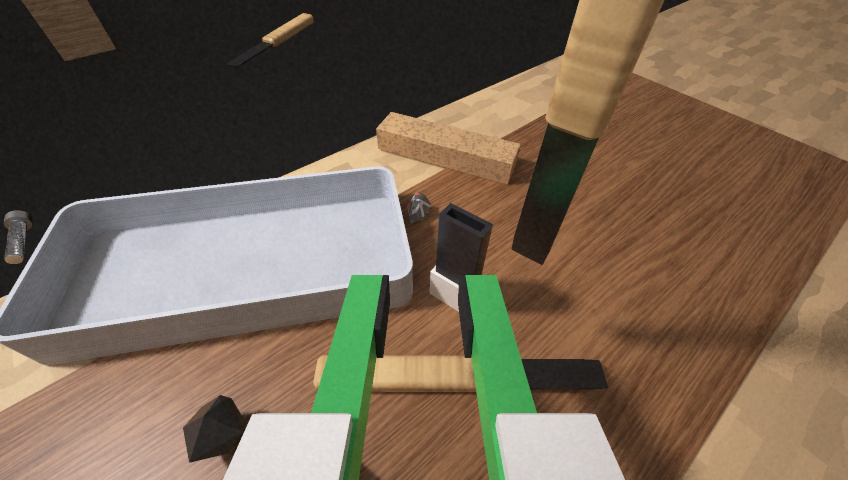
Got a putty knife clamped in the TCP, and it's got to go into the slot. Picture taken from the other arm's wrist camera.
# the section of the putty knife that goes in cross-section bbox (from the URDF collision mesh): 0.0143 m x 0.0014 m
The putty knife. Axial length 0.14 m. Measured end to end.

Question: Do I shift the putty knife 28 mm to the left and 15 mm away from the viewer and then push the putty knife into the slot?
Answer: Yes. It's already straight, so go ahead.
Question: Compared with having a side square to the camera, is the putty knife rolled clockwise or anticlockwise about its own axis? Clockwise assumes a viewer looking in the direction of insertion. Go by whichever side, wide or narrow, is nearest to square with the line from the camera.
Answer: clockwise
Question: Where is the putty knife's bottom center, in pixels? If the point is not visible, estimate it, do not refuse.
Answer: [526, 256]
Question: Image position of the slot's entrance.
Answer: [465, 219]
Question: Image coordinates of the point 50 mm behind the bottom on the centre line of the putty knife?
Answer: [564, 154]
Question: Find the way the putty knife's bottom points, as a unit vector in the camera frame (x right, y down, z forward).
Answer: [-0.01, 0.64, 0.77]
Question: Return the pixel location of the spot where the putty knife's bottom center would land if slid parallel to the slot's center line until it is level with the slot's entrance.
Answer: [525, 260]
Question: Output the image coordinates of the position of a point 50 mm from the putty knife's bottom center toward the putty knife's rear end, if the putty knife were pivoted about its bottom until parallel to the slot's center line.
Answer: [564, 154]
